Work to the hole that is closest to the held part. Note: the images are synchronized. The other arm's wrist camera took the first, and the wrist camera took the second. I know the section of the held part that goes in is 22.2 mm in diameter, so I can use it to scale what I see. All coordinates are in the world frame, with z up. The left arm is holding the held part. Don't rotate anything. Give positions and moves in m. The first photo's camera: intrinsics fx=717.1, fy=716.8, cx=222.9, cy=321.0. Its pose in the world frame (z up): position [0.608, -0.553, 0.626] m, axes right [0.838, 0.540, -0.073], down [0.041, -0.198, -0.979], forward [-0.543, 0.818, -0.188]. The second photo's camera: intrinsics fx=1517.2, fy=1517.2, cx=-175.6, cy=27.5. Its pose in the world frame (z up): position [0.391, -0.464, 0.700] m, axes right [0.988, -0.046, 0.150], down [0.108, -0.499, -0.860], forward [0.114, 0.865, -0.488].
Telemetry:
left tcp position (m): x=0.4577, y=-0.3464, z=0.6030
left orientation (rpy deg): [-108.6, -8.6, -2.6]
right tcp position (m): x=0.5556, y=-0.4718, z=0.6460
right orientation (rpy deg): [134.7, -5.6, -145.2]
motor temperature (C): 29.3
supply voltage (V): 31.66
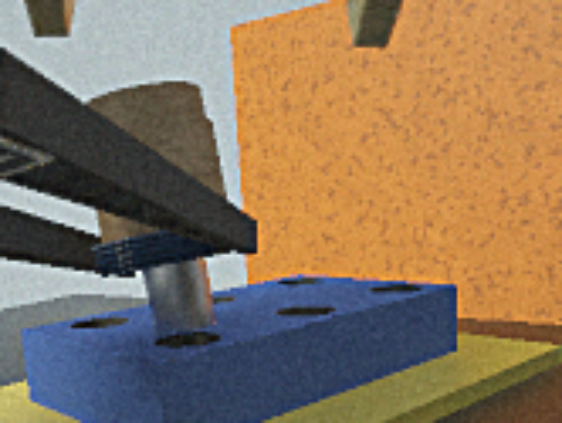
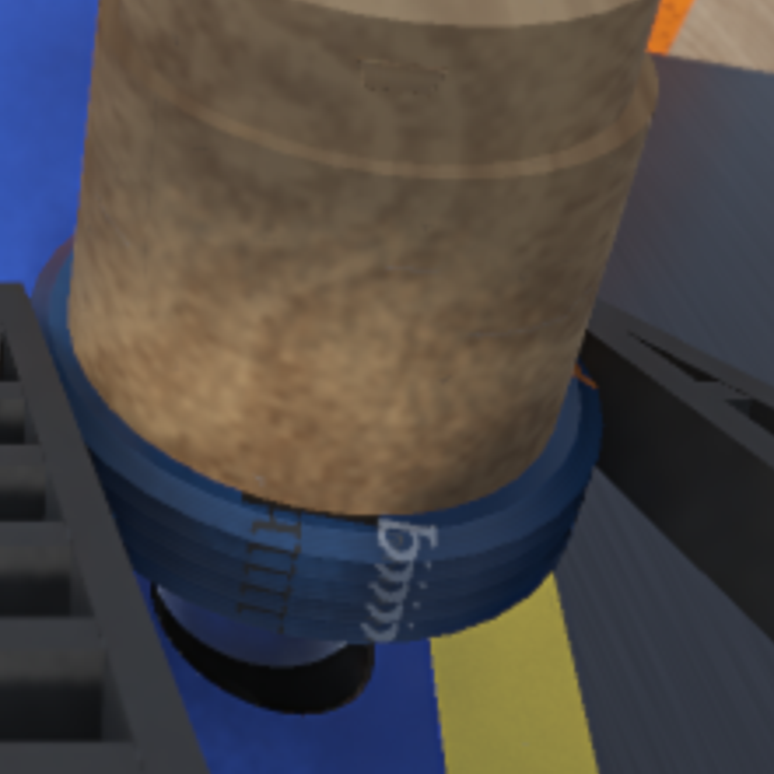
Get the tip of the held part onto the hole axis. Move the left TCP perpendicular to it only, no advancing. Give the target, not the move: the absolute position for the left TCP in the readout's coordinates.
x=0.4590, y=-0.3478, z=0.6030
